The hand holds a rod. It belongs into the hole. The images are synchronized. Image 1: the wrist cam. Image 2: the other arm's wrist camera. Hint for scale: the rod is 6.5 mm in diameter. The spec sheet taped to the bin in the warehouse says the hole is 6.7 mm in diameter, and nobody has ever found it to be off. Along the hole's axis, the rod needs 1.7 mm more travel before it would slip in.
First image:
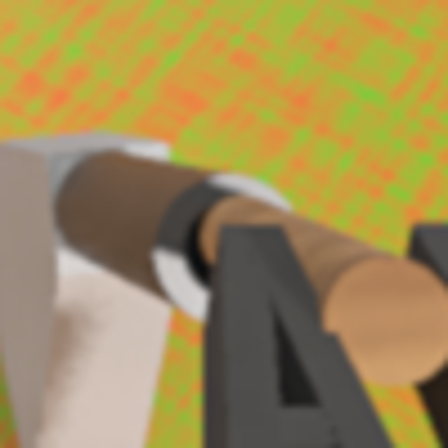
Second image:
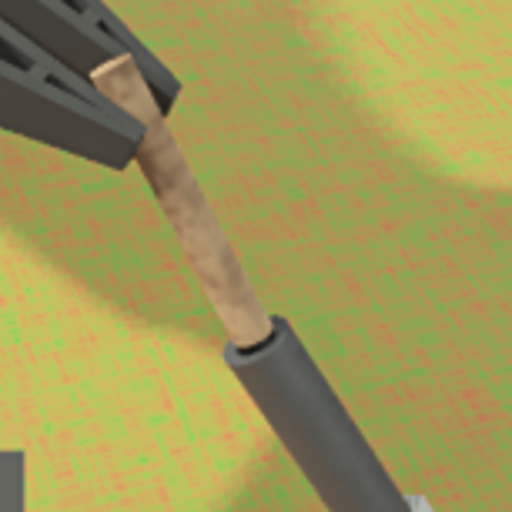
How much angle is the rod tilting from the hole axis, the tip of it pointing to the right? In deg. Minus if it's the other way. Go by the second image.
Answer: -6
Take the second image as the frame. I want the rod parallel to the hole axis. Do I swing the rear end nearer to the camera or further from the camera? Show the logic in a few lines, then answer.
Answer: Tip at (253, 334)
30 mm back along its center line: (165, 168)
If it were straight, that would be at (150, 183)
The difference has a component of 6.1 px further from the camera
At about 2.34 px/mm, that's 6.1 / 2.34 = 2.6 mm
Its rear end leans asin(2.6 / 30) = 5° that way, so its tip points nearer to the camera
Answer: nearer
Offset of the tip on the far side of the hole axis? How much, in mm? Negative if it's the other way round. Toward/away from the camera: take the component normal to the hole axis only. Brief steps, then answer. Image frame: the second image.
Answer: The second image: tip at (253, 334), hole at (255, 340)
The first image: tip at (245, 238), hole at (230, 250)
Let g be the gap along the axis, d the offset away from the second image's camera, and s the offset to the right in the second image
s ≈ 0.2 mm
In the second image it looks 0.8 mm out along the axis: 0.88 g + 0.48 d = 0.8
In the first image it looks -1.3 mm across the axis (down is positive): 0.92 d - 0.39 s = -1.3
Solving: g = 1.6 mm, d = -1.3 mm
Answer: -1.3
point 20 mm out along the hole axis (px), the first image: (315, 280)
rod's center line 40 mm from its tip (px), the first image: (358, 303)
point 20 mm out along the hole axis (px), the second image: (188, 242)
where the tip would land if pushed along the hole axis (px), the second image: (258, 342)
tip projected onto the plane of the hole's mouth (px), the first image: (239, 236)
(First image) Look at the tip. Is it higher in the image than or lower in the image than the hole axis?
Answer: higher
